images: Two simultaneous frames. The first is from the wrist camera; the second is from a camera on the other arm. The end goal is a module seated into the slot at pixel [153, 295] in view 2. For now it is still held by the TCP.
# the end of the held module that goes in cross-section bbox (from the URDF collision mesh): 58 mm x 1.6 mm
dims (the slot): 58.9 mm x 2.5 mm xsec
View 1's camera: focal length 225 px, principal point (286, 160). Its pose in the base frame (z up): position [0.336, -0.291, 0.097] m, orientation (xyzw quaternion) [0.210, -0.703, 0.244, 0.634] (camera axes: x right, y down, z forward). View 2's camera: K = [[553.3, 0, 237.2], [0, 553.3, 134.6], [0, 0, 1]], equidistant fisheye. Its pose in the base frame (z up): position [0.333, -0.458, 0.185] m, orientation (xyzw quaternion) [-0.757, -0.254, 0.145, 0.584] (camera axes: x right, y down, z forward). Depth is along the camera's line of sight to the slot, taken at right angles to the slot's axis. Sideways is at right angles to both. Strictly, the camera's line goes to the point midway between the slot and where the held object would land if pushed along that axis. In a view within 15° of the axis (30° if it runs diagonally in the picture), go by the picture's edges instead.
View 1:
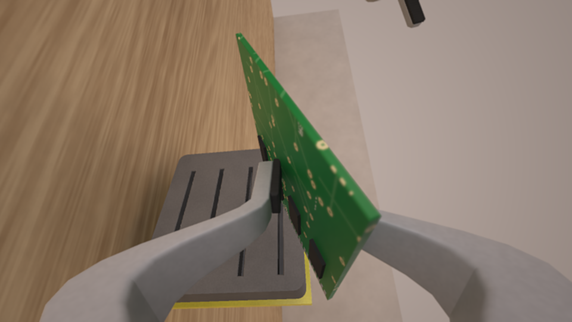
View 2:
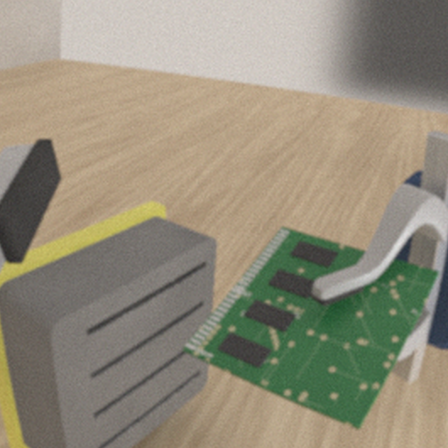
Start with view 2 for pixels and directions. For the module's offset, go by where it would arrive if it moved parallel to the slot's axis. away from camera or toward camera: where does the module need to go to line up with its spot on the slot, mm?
toward camera, 7 mm
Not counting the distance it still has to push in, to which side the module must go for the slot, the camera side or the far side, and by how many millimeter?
To the camera side, 7 mm.
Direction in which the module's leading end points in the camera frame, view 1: [0.06, 0.63, 0.77]
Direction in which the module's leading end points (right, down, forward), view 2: [-0.81, -0.18, 0.55]
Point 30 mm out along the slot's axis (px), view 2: (227, 331)
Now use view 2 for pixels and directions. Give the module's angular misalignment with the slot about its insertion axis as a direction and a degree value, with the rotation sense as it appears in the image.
anticlockwise 22 deg
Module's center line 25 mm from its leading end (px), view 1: (288, 183)
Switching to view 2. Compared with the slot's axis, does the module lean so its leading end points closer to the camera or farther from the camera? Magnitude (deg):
3° farther
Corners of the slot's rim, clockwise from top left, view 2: (87, 330), (206, 261), (205, 267), (88, 336)
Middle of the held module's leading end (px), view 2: (236, 284)
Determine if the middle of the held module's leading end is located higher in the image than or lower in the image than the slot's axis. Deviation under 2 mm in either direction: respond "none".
Higher
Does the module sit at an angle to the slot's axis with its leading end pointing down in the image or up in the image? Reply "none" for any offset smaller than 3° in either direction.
none
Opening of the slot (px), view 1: (280, 210)
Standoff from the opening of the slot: 23 mm
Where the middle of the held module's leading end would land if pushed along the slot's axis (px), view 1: (295, 239)
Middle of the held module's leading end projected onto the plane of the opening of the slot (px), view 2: (181, 261)
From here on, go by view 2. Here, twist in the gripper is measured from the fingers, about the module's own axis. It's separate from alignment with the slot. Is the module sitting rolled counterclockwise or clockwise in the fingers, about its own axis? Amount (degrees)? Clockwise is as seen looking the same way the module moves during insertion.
22° counterclockwise
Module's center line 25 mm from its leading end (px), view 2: (304, 309)
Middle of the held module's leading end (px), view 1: (291, 219)
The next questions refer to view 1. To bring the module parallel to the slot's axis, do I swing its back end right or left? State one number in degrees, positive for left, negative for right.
3
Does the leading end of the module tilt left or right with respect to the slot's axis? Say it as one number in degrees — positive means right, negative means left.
-3
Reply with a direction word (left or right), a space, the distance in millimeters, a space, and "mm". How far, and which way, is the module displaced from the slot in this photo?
right 4 mm
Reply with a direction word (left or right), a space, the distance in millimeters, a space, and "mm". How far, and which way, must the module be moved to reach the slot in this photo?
left 4 mm
